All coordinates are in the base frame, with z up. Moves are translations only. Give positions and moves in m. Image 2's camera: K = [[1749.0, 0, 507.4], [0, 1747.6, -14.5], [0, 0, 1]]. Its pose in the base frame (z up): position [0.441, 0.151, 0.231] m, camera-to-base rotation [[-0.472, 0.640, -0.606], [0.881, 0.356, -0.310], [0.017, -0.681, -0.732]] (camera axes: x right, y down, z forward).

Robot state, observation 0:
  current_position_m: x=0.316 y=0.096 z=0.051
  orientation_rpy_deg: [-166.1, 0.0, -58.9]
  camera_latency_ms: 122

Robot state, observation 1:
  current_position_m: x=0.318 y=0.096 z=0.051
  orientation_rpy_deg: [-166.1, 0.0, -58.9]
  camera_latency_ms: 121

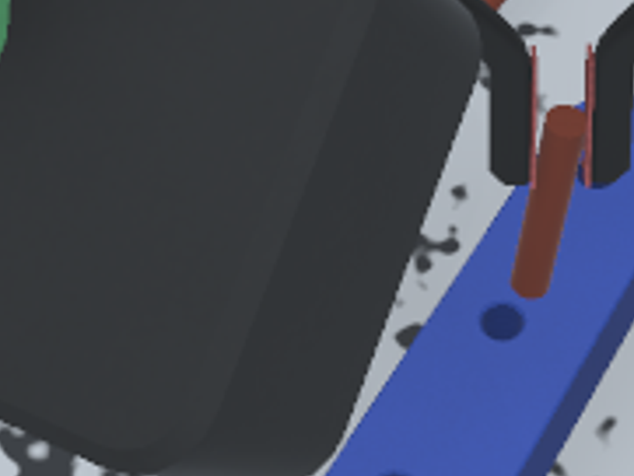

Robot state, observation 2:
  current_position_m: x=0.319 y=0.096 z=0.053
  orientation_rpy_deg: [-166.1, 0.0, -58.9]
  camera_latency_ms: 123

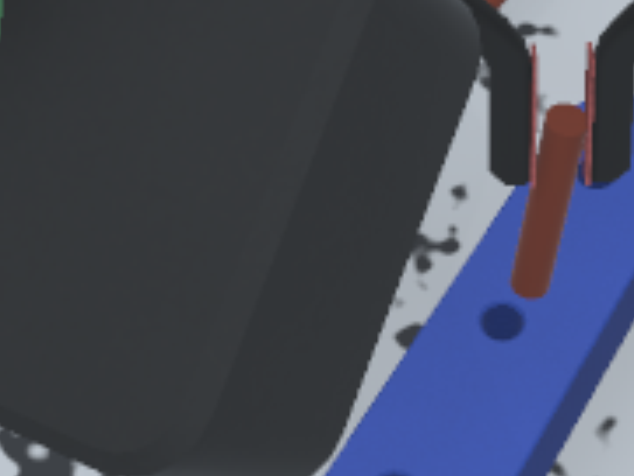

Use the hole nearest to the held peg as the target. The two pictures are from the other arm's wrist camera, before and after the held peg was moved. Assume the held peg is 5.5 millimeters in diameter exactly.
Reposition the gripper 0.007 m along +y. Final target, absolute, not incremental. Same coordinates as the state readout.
x=0.319 y=0.103 z=0.053
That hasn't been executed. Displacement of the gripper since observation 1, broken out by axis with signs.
x=0.001 y=0.000 z=0.002
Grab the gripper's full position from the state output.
x=0.319 y=0.096 z=0.053
